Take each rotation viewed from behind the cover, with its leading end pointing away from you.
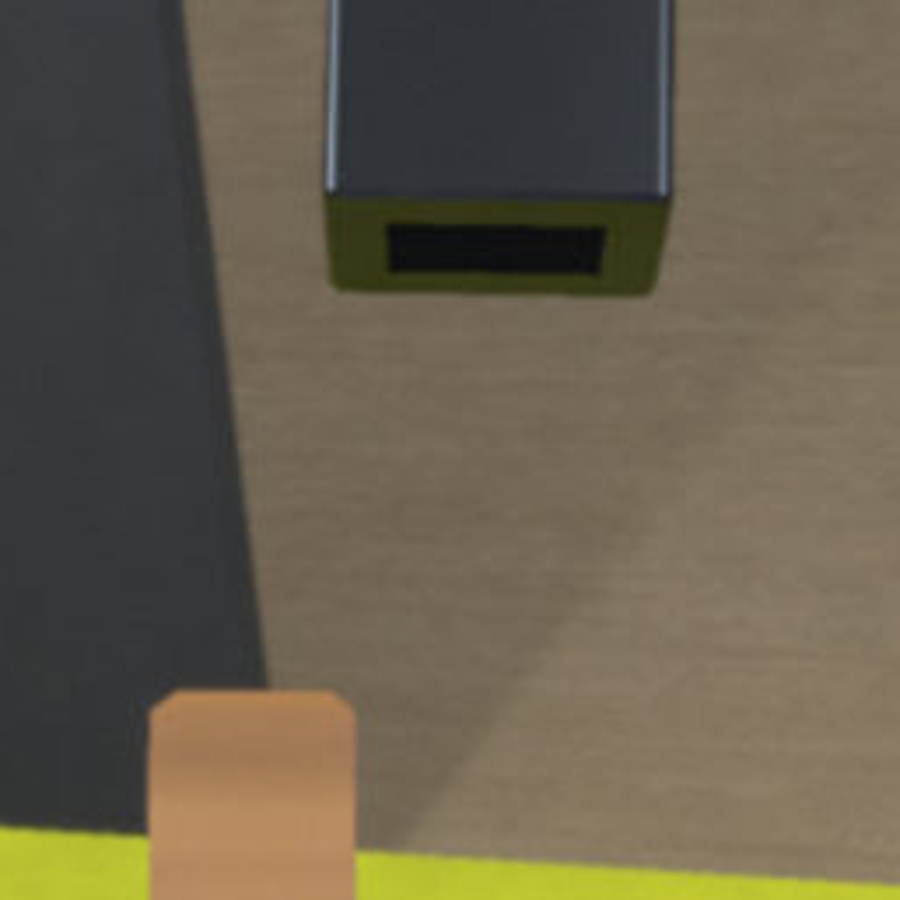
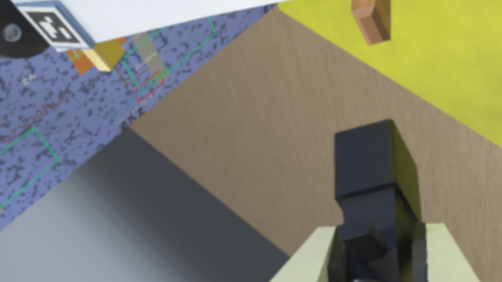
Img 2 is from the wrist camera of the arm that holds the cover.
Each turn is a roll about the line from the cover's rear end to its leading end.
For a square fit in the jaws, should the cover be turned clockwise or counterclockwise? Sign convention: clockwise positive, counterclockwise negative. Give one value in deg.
+16
